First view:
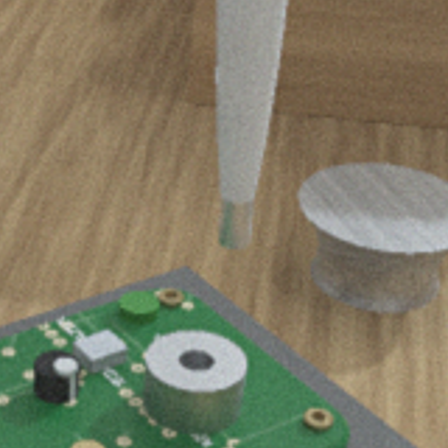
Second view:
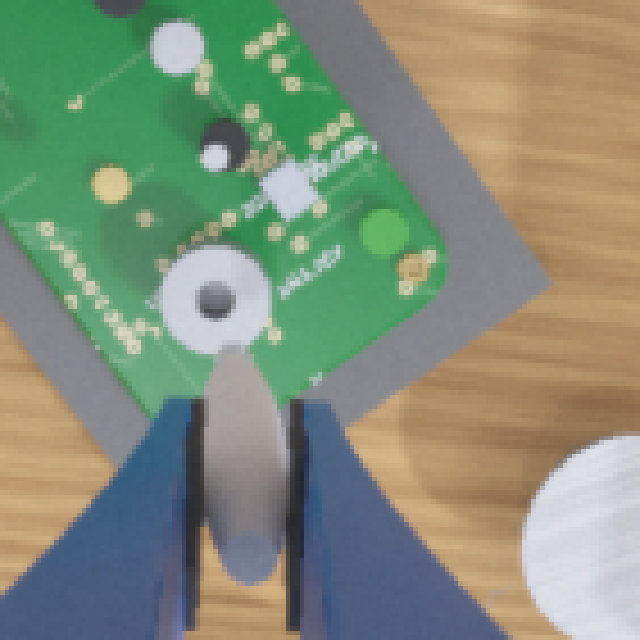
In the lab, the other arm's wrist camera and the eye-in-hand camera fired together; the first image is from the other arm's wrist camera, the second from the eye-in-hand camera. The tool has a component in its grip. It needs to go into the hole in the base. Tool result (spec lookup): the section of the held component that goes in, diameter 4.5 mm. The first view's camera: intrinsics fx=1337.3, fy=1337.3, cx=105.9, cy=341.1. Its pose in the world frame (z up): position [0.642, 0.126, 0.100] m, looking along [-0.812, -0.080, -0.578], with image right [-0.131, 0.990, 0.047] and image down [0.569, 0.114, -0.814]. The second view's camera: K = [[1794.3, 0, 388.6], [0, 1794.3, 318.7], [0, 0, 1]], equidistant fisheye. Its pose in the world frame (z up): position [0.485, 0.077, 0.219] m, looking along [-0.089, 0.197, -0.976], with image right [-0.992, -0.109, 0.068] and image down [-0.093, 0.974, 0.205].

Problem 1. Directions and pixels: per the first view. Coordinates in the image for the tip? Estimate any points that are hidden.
[234, 242]

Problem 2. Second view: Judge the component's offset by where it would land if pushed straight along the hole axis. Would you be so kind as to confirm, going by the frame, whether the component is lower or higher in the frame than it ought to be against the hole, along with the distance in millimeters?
Lower, 3.6 mm

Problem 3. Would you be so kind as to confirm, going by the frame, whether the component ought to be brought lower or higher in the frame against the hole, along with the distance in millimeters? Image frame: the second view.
Higher, 3.6 mm

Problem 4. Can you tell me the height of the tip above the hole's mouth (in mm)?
18.3

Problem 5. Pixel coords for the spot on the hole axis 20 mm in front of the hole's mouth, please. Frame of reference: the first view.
[209, 239]

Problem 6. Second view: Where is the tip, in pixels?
[233, 359]

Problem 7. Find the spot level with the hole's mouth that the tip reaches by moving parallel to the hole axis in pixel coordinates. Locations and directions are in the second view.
[235, 327]

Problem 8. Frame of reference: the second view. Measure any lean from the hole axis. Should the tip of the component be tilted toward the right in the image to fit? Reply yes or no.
yes

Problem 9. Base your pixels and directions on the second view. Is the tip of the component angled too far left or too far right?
Too far left

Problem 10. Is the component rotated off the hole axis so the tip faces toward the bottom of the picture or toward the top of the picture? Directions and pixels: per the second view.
down

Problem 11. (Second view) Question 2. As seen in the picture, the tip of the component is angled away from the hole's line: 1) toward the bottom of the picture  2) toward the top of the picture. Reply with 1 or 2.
1

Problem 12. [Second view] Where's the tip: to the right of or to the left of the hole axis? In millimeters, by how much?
2.6 mm right

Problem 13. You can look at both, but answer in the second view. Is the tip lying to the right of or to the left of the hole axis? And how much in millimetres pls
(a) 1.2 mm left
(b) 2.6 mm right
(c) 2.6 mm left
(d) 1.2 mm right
b

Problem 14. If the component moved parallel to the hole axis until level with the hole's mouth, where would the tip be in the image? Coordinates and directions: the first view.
[221, 350]

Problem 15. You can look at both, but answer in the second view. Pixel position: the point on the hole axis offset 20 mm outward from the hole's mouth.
[210, 333]

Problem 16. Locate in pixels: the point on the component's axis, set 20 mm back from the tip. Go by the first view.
[244, 105]

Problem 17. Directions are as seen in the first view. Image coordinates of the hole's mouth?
[196, 360]

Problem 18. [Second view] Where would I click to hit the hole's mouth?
[215, 301]

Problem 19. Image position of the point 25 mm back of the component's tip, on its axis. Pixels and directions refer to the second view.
[237, 404]
